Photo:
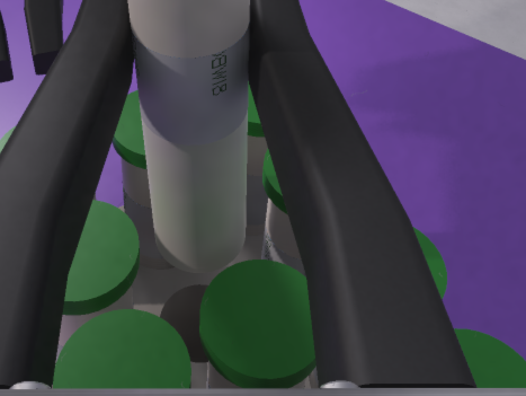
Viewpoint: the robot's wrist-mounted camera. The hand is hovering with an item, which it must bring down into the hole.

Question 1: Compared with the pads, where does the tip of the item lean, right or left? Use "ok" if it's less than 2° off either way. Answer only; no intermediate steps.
Right
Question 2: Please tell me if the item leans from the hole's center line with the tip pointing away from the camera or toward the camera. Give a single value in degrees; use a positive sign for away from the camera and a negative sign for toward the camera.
2.2
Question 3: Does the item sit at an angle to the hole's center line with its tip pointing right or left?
Right
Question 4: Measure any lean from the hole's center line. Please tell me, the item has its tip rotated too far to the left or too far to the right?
Too far to the right.
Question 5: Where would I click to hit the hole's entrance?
(200, 321)
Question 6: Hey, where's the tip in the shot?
(200, 234)
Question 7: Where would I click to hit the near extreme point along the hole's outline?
(199, 362)
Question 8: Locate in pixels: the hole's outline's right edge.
(242, 323)
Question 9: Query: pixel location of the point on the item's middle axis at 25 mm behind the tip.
(197, 175)
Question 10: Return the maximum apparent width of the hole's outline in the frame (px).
83 px
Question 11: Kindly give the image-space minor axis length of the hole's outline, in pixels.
78 px
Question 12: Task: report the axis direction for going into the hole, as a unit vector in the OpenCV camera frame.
[-0.03, 0.80, 0.60]
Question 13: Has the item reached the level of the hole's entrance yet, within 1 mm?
No
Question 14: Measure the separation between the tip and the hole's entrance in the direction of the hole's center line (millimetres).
46.7 mm
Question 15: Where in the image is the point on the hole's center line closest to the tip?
(204, 229)
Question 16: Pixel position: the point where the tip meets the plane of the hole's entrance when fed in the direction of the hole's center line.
(197, 326)
